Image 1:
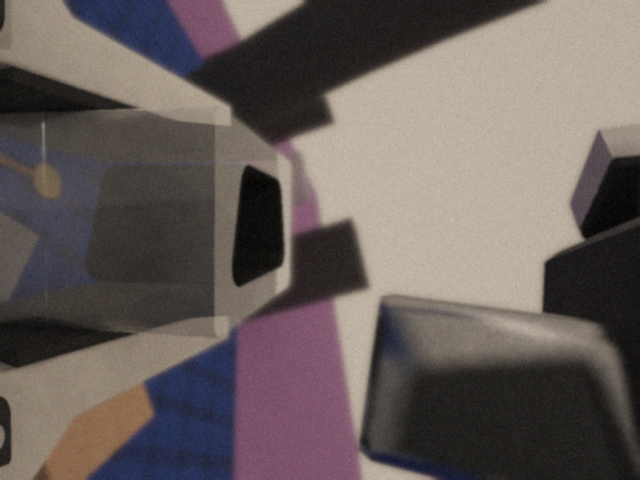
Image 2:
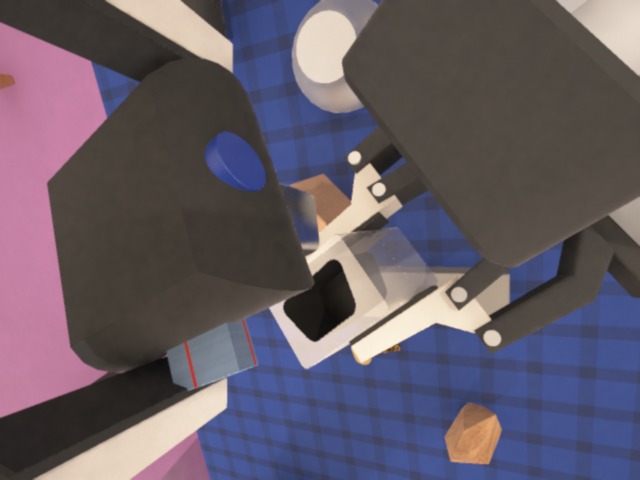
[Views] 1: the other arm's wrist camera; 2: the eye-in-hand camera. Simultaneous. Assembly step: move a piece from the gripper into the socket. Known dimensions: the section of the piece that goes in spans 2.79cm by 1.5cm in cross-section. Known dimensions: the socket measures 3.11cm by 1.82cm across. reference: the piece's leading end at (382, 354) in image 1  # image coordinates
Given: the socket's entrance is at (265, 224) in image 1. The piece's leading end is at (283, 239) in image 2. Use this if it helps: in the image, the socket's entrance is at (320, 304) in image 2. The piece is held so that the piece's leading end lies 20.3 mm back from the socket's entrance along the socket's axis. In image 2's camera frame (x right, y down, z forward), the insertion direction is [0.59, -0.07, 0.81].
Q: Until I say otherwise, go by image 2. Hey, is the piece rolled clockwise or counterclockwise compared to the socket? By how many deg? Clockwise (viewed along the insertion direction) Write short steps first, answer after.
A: Across its leading end, its midline runs from (275, 216) to (291, 263)
Matched to the socket, that would run from (271, 219) to (295, 261)
So it's rolled about 12° clockwise
Final answer: Clockwise, 12 degrees
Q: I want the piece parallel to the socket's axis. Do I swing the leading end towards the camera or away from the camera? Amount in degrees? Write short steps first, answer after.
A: Leading end at (283, 239)
30 mm back along its center line: (194, 229)
If it were straight, that would be at (186, 250)
The difference has a component of 11.4 px towards the camera
At about 2.99 px/mm, that's 11.4 / 2.99 = 3.8 mm
Its back end leans asin(3.8 / 30) = 7° that way, so its leading end points away from the camera
Final answer: Towards, 7 degrees
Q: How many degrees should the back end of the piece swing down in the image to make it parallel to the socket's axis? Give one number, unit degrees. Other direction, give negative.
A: +7
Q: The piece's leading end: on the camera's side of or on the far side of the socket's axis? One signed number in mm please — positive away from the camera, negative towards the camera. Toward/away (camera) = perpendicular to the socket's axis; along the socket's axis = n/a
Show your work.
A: Image 2: leading end at (283, 239), socket at (320, 304)
Image 1: leading end at (382, 354), socket at (265, 224)
Let g be the gap along the axis, d the offset away from image 2's camera, and s the offset downward in image 2
s ≈ -21.3 mm
In image 2 it looks 3.4 mm out along the axis: 0.63 g + 0.77 d + 0.11 s = 3.4
In image 1 it looks 14.7 mm out along the axis: 0.96 g + 0.26 d + 0.11 s = 14.7
Solving: g = 20.2 mm, d = -9.1 mm
Final answer: -9.1
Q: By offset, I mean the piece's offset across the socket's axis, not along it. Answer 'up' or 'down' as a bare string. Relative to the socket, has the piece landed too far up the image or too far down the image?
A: up
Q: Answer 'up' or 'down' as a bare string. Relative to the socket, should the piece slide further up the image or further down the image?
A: down
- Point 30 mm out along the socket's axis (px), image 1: (440, 227)
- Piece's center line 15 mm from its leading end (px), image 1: (515, 379)
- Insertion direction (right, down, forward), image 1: [-0.99, -0.02, 0.14]
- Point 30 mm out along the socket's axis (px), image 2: (252, 329)
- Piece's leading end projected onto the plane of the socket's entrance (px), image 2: (325, 235)
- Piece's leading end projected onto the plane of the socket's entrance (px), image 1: (227, 344)
